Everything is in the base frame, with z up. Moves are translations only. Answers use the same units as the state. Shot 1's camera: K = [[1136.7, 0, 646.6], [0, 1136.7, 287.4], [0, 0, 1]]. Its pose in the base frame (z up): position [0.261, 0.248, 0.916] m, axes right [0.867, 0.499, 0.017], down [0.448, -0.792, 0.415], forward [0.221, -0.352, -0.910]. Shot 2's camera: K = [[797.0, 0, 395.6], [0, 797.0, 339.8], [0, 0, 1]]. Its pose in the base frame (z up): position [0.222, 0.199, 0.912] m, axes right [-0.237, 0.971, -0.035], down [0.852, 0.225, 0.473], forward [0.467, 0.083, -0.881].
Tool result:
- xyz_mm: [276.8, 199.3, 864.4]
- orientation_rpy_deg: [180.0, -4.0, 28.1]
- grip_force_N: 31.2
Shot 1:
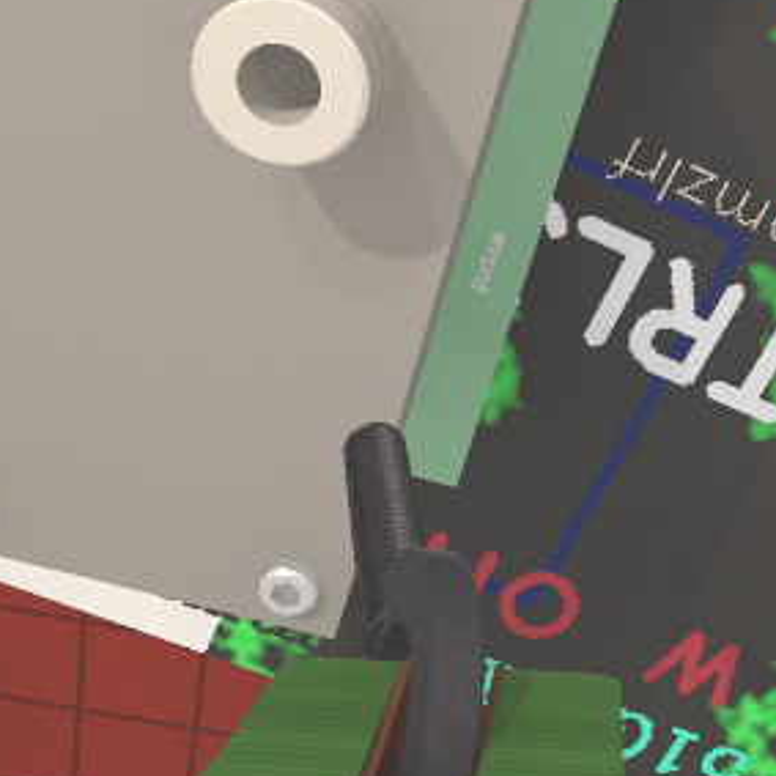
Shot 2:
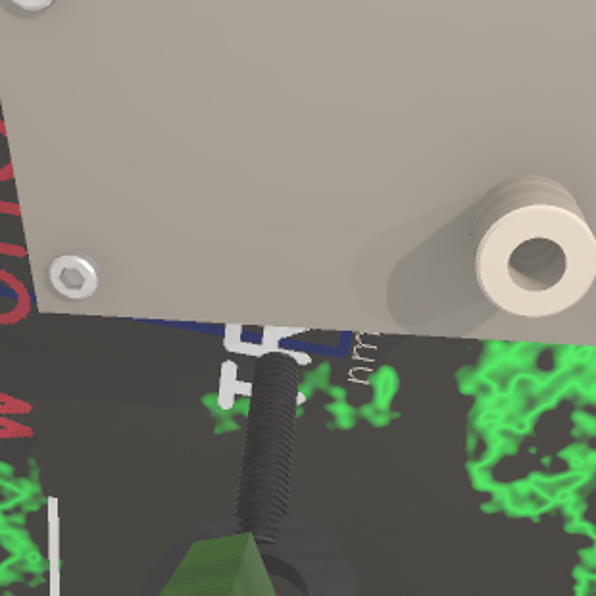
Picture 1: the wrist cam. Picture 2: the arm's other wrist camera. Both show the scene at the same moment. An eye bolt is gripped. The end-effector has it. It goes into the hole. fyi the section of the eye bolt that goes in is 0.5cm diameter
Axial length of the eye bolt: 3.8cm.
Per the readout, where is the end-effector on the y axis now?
199.3
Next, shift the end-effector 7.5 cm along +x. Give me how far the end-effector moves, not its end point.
[75.0, 0.0, 0.0]
